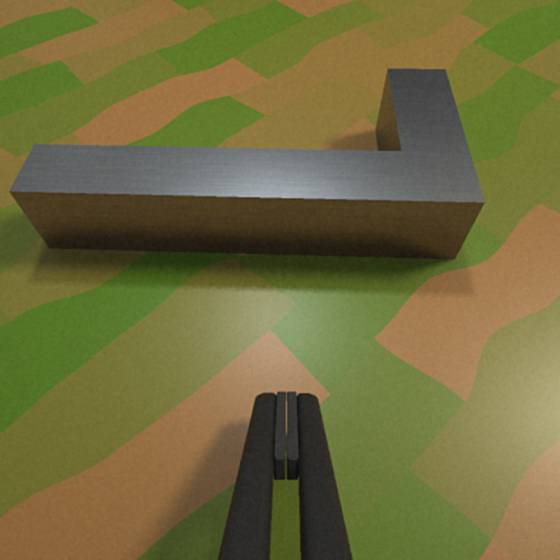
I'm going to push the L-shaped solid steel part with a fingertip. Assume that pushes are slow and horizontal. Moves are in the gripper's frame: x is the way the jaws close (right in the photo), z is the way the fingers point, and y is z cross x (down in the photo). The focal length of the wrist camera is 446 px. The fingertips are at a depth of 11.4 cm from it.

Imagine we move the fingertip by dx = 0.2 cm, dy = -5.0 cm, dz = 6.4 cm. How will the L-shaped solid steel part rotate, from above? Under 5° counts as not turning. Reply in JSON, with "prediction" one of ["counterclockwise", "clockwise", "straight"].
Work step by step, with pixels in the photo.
The push goes from (286, 400) to (293, 179).
In the photo, it goes mostly up.
The center of mass is at (294, 185). Projected to the push's height, it's at (294, 193).
The push's line passes through the center of mass.
Pushing up, through the center of mass, slides it with almost no turn.
Answer: {"prediction": "straight"}
